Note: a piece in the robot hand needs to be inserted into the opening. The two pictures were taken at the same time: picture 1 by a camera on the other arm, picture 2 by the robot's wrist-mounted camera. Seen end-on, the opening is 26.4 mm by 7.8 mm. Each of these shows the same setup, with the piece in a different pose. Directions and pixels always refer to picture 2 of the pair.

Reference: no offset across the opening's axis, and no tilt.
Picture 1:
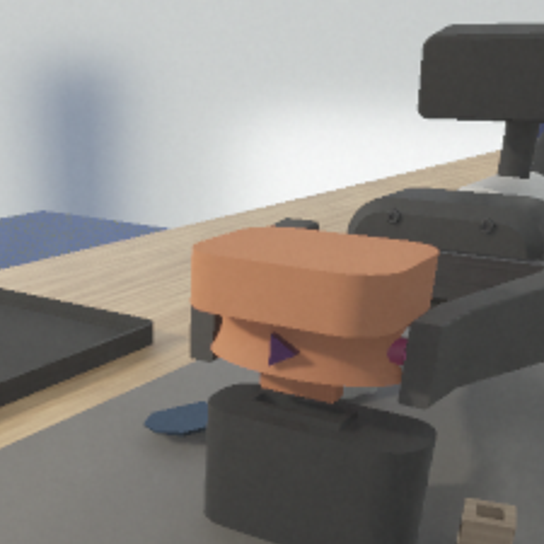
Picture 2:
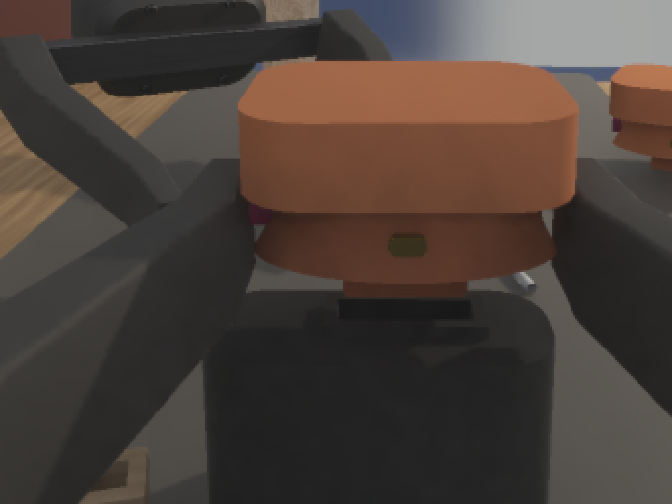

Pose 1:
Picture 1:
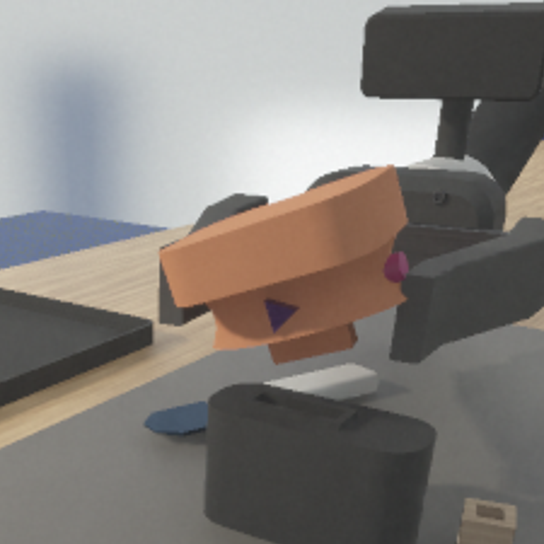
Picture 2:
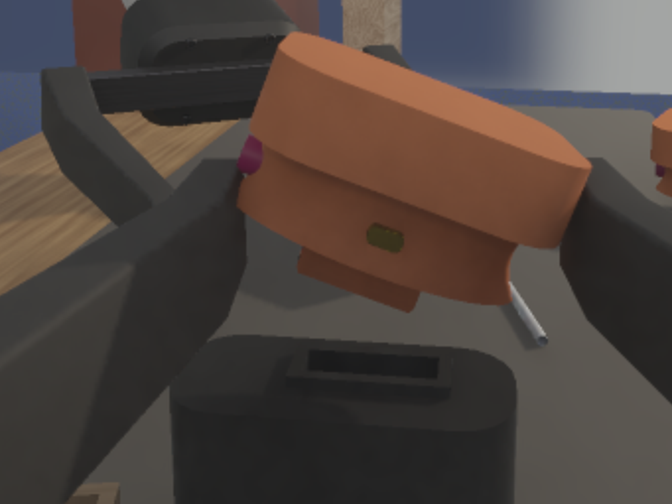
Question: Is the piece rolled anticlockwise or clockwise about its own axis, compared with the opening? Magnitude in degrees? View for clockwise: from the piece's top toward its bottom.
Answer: Anticlockwise, 6 deg
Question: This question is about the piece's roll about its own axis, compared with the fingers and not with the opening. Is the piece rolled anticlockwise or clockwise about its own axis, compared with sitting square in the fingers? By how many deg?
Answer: Anticlockwise, 1 deg
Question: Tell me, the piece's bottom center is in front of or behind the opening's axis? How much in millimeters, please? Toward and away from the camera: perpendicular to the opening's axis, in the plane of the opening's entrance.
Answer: 0.0 mm
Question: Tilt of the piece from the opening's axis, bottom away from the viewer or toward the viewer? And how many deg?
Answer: Toward, 3 deg
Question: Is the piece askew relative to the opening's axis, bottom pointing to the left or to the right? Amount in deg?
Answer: Left, 21 deg
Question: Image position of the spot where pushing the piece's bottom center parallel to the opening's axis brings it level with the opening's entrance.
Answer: (353, 363)

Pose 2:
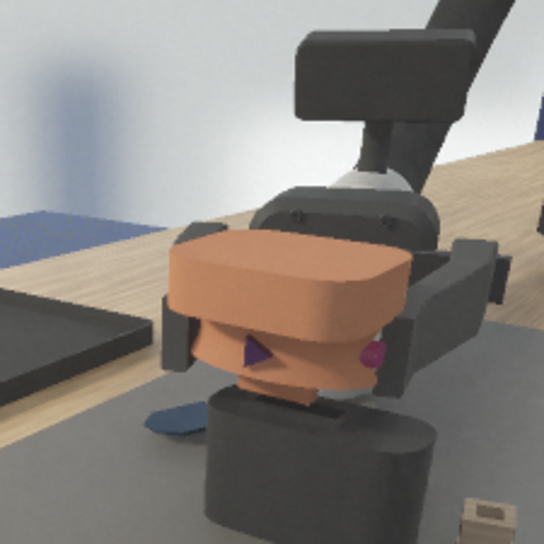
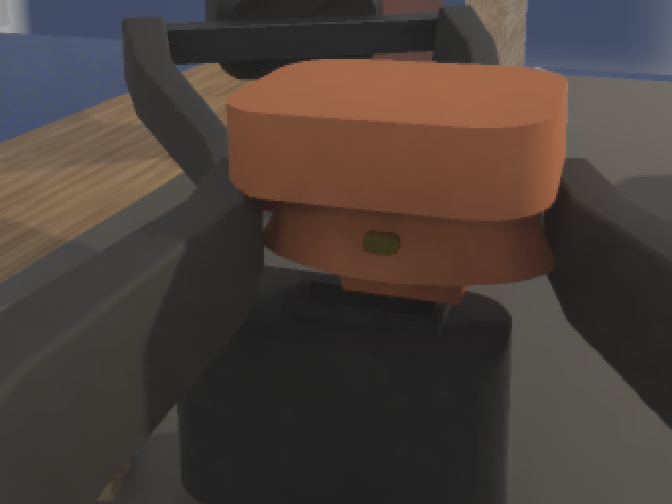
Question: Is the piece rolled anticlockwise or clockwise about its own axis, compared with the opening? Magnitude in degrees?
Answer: Clockwise, 1 deg
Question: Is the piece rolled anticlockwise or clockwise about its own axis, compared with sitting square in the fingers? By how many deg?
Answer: Clockwise, 16 deg
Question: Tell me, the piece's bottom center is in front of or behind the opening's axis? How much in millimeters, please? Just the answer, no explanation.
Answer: In front, 1.4 mm
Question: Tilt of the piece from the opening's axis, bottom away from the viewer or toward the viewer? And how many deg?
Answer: Toward, 1 deg
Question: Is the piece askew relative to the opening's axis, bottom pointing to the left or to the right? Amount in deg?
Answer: Right, 1 deg
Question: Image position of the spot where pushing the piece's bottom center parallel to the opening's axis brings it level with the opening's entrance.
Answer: (403, 301)

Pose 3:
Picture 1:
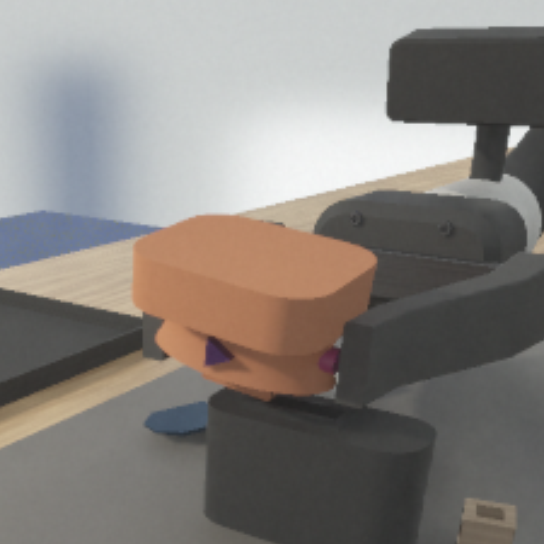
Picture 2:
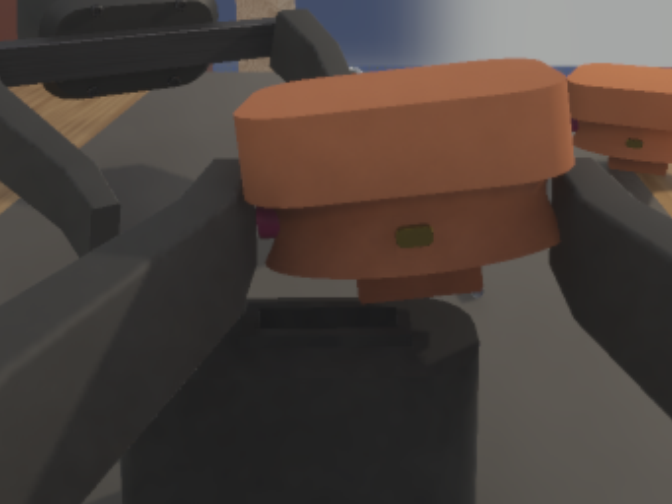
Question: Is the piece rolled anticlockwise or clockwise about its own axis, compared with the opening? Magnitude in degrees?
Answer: Clockwise, 1 deg
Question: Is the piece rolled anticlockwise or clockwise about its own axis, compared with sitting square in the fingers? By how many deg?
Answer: 0 deg
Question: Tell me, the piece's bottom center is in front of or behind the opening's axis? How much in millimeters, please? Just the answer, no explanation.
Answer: Behind, 4.0 mm
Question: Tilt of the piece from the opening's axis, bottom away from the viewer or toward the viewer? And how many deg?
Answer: Toward, 6 deg
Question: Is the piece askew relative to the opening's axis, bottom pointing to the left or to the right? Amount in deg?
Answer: Right, 6 deg
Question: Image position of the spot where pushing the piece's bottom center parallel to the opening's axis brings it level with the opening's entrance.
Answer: (420, 307)

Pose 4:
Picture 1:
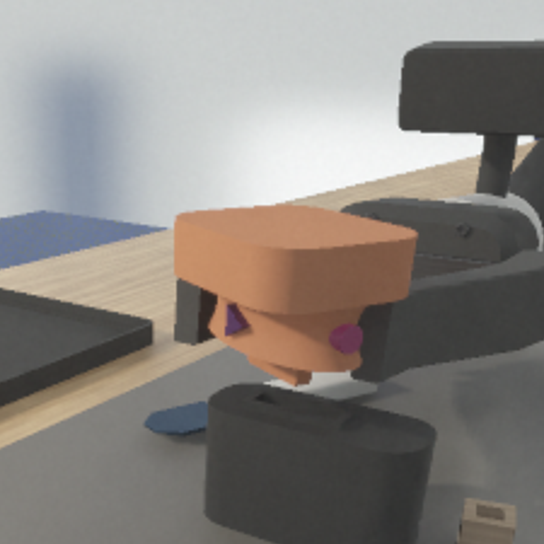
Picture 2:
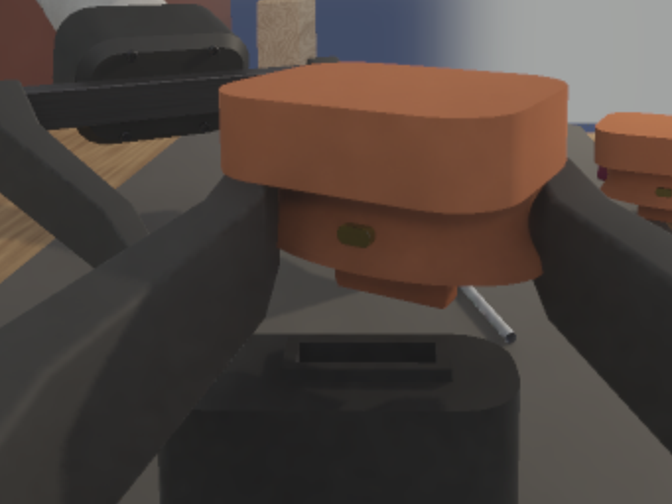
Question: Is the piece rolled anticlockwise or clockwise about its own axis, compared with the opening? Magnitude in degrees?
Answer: Clockwise, 28 deg
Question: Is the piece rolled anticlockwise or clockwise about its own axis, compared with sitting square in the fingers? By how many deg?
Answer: Clockwise, 28 deg
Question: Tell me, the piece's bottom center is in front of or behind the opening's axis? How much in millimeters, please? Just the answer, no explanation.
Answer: Behind, 4.4 mm
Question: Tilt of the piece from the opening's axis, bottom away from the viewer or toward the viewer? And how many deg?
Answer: 0 deg
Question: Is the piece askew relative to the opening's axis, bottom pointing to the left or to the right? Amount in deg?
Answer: 0 deg
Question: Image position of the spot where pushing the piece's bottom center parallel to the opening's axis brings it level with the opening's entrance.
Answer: (395, 341)

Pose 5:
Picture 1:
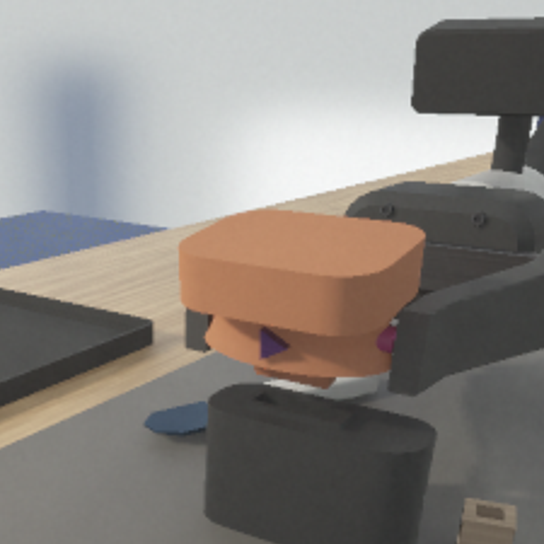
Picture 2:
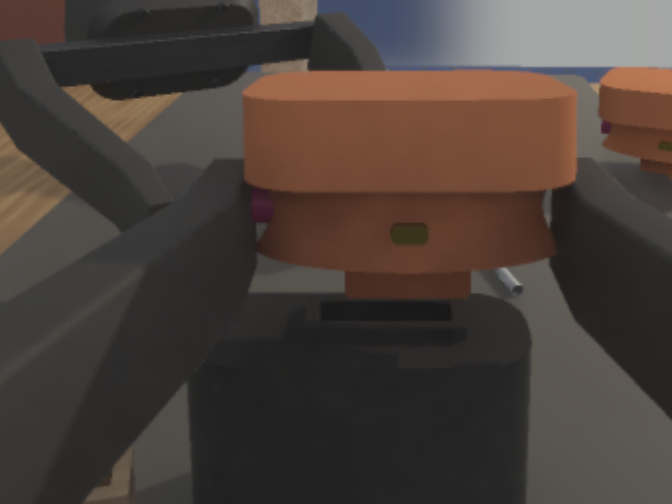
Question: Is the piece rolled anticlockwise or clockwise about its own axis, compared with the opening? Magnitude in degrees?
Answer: 0 deg
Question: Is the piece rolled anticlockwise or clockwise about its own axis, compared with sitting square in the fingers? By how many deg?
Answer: 0 deg
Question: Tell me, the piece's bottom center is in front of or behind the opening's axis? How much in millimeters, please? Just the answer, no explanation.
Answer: In front, 4.3 mm
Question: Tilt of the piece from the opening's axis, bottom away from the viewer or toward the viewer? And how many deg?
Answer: Toward, 7 deg
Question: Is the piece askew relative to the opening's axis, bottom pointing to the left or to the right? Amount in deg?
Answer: 0 deg
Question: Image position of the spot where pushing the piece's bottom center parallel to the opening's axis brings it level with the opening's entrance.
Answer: (406, 322)
